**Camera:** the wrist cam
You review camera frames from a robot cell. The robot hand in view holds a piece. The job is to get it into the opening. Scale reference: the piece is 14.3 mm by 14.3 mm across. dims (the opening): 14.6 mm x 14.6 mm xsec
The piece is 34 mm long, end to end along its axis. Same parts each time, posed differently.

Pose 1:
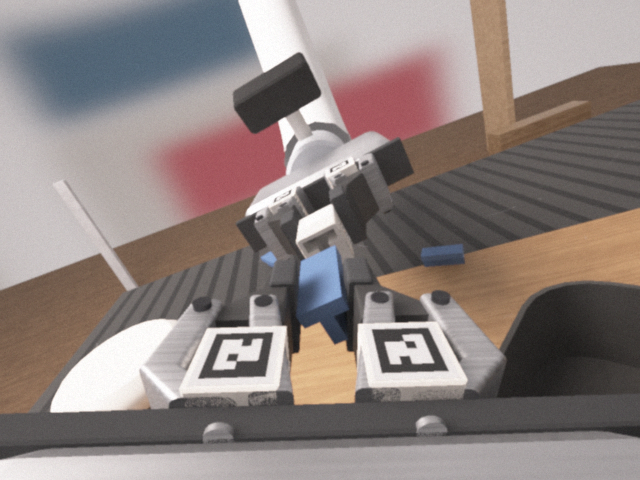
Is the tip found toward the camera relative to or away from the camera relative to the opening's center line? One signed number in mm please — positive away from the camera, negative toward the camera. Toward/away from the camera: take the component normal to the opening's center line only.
0.1
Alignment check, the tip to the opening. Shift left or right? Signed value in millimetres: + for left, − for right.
0.0
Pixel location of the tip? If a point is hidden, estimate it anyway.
(326, 268)
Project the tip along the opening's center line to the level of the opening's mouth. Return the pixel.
(325, 250)
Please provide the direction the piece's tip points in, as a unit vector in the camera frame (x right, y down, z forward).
[-0.02, -0.41, 0.91]

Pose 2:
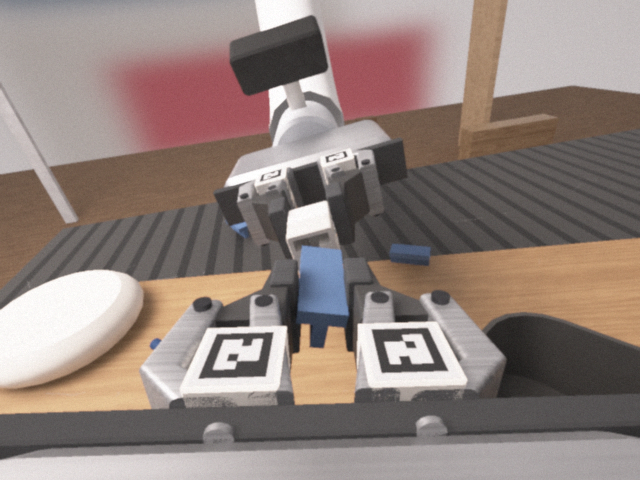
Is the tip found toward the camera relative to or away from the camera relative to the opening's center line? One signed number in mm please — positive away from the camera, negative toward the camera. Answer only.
-1.5
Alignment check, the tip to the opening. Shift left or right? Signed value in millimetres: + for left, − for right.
1.3
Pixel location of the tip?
(319, 263)
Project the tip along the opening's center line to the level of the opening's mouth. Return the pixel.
(317, 248)
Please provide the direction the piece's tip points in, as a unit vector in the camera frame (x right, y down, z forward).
[-0.02, -0.53, 0.85]

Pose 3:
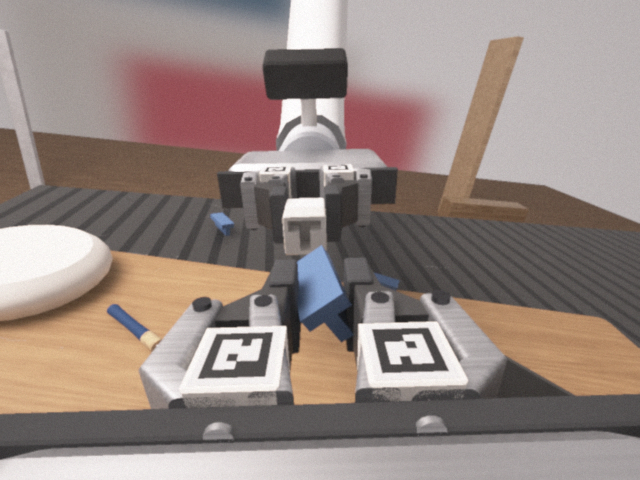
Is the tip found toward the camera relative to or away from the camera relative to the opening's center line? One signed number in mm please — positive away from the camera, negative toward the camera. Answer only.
2.3
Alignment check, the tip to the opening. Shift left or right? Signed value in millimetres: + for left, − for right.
5.2
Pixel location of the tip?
(316, 269)
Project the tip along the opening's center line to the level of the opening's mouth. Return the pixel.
(316, 241)
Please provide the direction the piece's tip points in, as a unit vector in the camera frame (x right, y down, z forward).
[-0.17, -0.39, 0.90]

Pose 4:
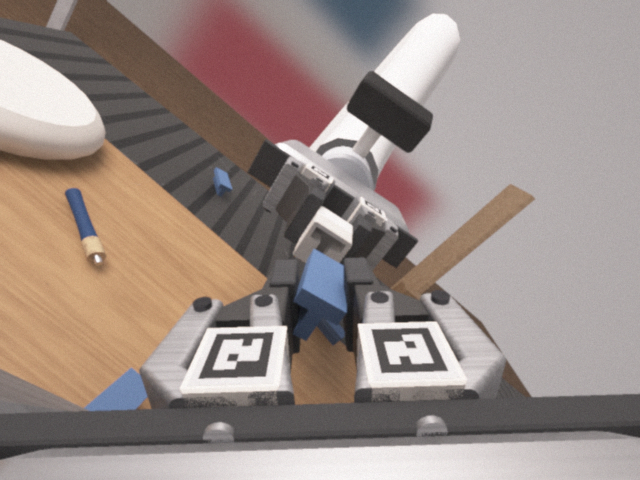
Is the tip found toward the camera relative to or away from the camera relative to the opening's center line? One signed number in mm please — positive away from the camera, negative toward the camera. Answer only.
3.2
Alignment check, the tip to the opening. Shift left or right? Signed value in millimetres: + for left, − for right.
1.8
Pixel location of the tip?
(320, 273)
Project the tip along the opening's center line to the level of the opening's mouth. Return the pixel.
(324, 257)
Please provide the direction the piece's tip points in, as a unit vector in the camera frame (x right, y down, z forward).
[0.07, -0.31, 0.95]

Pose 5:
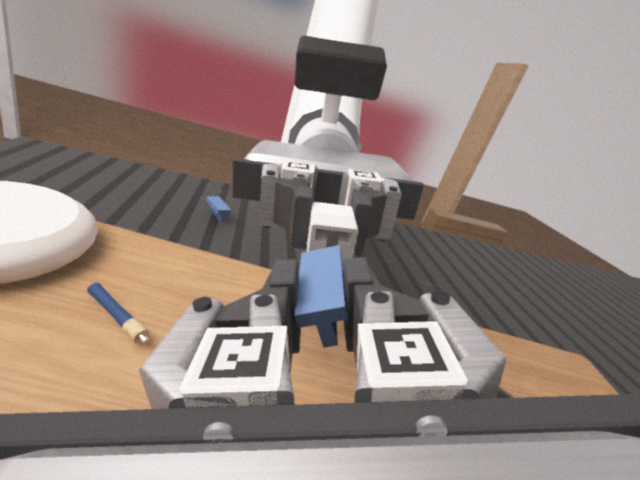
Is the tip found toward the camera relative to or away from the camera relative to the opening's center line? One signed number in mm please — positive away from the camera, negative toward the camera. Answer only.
1.2
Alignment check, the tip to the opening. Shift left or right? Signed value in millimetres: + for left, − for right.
-3.1
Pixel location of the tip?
(324, 264)
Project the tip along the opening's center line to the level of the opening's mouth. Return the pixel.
(324, 249)
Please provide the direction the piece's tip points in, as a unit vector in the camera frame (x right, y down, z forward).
[0.00, -0.49, 0.87]

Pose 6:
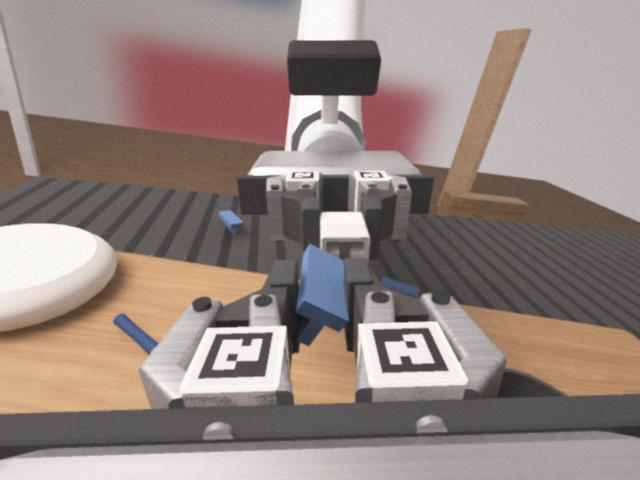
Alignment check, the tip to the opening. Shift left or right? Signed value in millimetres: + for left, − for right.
-10.9
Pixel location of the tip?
(317, 266)
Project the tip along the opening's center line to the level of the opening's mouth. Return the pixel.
(317, 258)
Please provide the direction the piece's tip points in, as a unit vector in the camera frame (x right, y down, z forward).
[0.01, -0.46, 0.89]

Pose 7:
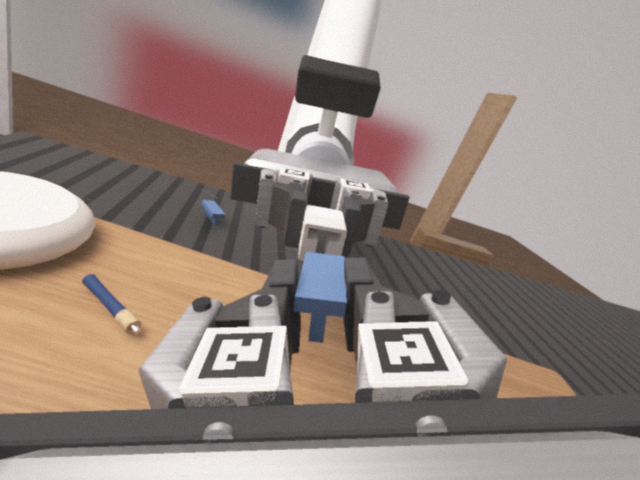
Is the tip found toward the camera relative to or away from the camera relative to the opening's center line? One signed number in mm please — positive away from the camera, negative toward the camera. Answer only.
0.0
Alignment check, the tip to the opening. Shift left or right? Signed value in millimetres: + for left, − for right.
0.0
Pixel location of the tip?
(323, 271)
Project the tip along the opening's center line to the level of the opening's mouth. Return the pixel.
(322, 245)
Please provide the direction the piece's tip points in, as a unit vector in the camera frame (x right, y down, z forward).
[0.04, -0.34, 0.94]
